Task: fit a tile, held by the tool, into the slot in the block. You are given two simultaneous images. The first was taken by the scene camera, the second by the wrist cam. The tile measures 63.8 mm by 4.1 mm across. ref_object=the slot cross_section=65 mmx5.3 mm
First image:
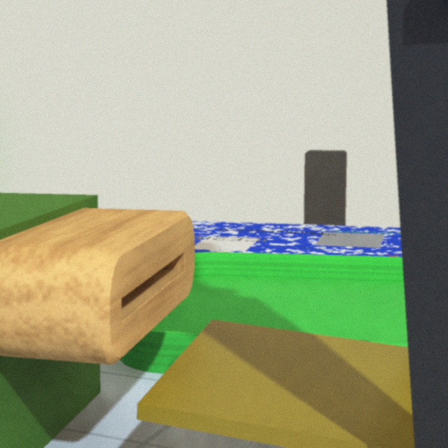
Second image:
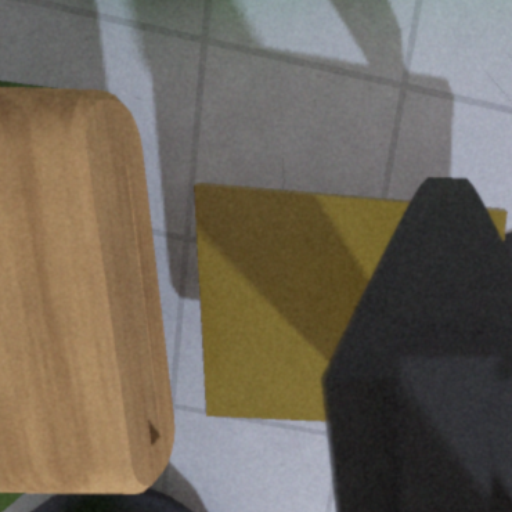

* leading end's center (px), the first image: [178, 363]
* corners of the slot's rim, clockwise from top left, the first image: [121, 299], [184, 252], [184, 270], [121, 321]

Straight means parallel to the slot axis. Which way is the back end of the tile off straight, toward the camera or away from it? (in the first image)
Toward the camera, by 2.9°.

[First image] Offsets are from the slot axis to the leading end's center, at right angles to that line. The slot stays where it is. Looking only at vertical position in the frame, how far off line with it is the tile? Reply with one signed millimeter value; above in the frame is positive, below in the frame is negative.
-20.8 mm

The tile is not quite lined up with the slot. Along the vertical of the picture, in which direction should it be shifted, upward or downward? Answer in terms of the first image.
Upward
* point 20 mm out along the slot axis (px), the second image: [228, 313]
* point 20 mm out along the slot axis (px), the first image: [232, 286]
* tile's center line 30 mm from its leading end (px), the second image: [318, 313]
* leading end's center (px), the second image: [202, 306]
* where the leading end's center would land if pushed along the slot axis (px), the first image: [153, 361]
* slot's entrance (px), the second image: [140, 312]

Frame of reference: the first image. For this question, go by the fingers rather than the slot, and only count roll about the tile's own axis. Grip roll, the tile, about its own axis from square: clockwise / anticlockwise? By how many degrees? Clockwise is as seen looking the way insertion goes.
clockwise, 7.3°
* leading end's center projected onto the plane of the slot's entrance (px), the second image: [176, 305]

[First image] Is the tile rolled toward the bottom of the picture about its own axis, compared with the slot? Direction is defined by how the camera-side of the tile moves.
yes

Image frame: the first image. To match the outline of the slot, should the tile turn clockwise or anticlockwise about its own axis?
clockwise
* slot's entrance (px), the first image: [157, 282]
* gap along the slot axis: 6.6 mm

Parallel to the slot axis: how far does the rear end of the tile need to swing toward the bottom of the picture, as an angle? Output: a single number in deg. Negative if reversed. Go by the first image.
-4.3

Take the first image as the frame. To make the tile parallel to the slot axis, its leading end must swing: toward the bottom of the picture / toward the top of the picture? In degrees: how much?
down, 4.3°
